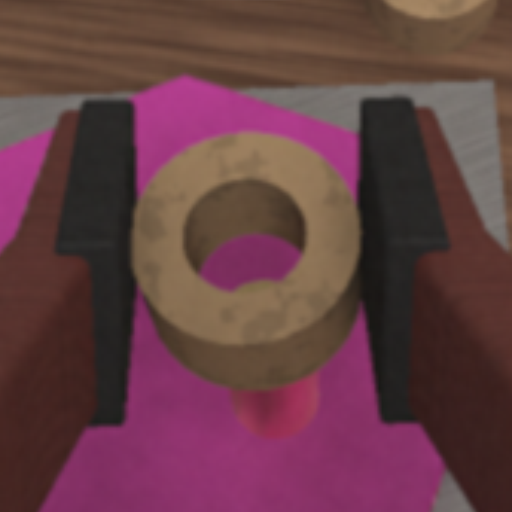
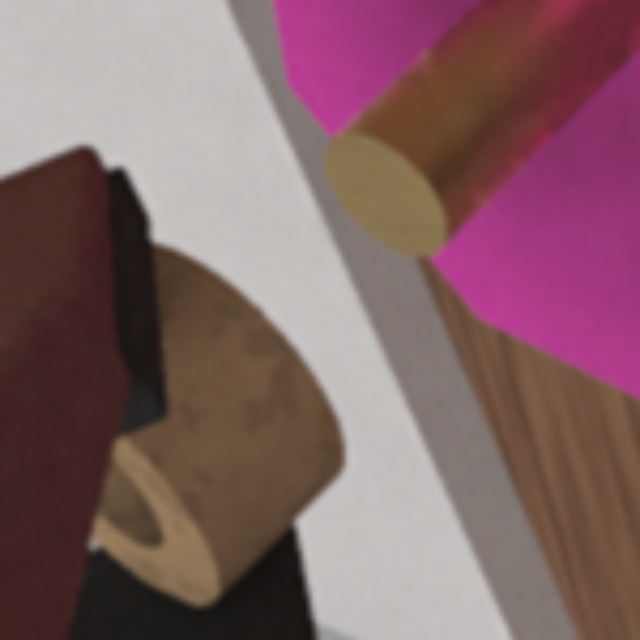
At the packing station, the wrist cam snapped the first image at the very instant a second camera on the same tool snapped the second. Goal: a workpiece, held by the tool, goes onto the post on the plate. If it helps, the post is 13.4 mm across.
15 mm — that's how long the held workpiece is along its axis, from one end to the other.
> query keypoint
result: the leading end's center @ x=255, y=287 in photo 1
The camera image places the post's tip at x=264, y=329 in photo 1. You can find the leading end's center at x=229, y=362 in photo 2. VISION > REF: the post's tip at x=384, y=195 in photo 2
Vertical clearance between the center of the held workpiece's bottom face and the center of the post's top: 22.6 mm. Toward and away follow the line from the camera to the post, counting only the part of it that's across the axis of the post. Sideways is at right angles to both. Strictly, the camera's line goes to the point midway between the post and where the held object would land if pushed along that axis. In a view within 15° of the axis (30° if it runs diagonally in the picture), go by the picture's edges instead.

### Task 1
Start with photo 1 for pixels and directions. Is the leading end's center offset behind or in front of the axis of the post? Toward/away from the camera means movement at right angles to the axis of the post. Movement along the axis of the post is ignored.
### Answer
In front

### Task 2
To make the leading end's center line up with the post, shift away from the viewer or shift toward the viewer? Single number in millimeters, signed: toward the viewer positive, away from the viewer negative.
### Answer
-2

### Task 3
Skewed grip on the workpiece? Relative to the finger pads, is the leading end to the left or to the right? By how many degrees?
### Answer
Right, 5 degrees

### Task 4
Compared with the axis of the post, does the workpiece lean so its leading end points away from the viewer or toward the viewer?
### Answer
Toward
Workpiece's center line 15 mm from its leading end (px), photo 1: x=244, y=234
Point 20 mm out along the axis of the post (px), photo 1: x=255, y=279
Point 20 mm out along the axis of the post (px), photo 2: x=235, y=339
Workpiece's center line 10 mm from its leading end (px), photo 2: x=144, y=441
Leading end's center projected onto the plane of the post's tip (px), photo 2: x=398, y=197
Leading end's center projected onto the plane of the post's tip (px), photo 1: x=264, y=342

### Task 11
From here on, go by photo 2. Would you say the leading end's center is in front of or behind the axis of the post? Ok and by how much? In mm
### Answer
In front, 2 mm

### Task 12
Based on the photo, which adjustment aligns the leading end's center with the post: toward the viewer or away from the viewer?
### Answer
Away
